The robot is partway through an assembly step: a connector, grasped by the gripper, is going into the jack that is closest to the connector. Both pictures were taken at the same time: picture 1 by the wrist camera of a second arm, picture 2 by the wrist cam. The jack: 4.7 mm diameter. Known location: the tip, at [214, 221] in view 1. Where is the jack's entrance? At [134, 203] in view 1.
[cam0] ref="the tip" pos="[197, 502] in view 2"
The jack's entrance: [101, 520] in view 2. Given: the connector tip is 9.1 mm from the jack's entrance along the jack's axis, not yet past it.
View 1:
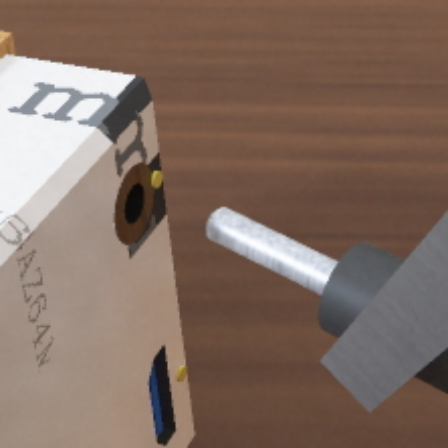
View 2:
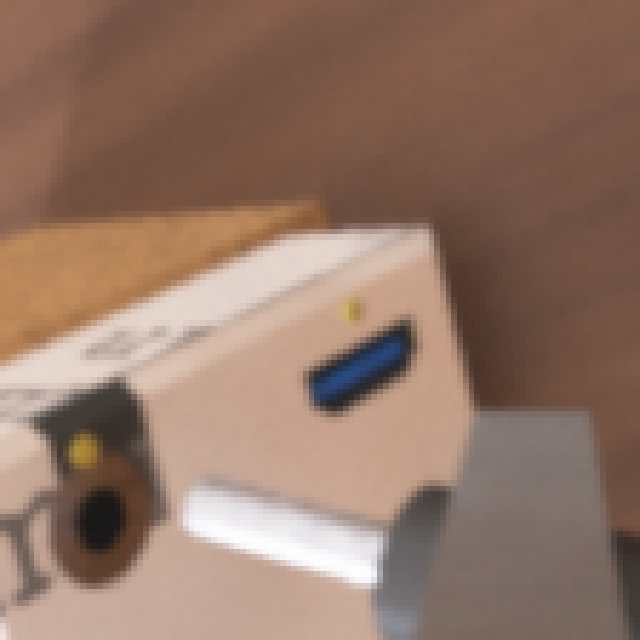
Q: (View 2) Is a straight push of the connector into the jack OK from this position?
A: Not yet. Swing the connector's back end 11 degrees up in the image and 12 degrees closer to the camera, pivoting on its tip. Shift the connector 0.001 m down in the image and 0.001 m closer to the camera. Then slide it straight in.
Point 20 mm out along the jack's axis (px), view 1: [301, 235]
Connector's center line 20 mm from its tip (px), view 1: [362, 294]
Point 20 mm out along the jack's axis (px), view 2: [302, 530]
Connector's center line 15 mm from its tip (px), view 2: [378, 553]
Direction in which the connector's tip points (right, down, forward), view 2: [-0.89, -0.10, 0.44]
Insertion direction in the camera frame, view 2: [-0.81, 0.13, 0.57]
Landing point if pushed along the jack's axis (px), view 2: [110, 498]
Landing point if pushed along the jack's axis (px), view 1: [139, 207]
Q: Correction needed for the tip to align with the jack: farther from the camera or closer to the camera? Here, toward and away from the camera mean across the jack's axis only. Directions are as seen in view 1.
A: Closer
